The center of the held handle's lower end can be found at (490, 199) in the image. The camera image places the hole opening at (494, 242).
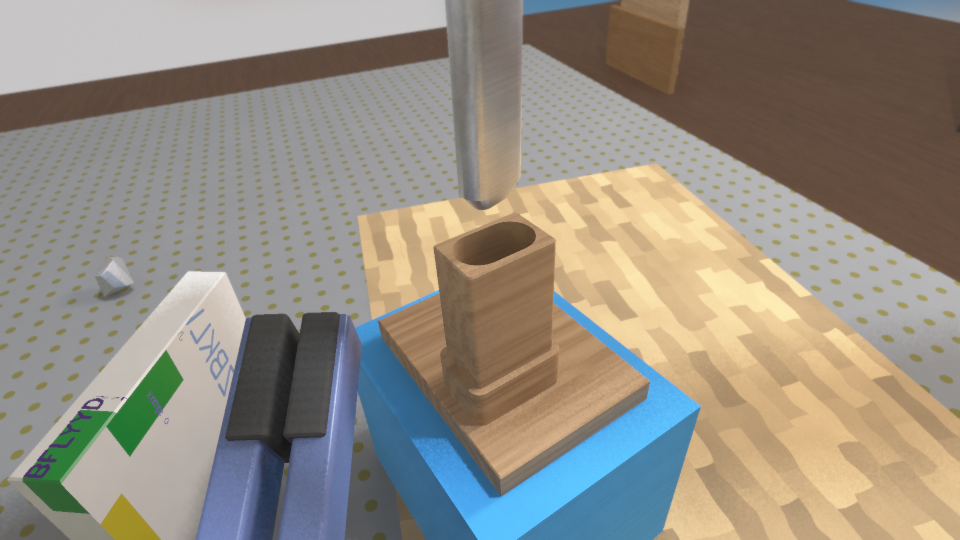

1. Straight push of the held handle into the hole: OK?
Not yet. Roll the held handle 14 degrees clockwise, as seen from its top. Then push it straight in.
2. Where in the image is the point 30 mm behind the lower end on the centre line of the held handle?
(486, 59)
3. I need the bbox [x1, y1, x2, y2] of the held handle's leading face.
[472, 189, 508, 210]
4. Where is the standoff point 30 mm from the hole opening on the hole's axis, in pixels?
(488, 117)
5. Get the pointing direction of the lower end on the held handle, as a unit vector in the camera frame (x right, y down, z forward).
[0.04, 0.77, 0.63]
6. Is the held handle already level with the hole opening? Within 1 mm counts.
no
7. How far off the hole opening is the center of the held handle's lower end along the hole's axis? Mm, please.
11.6 mm
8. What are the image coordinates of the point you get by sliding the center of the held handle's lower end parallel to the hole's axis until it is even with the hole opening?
(492, 243)
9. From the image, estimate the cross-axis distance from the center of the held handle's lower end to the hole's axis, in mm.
0.5 mm
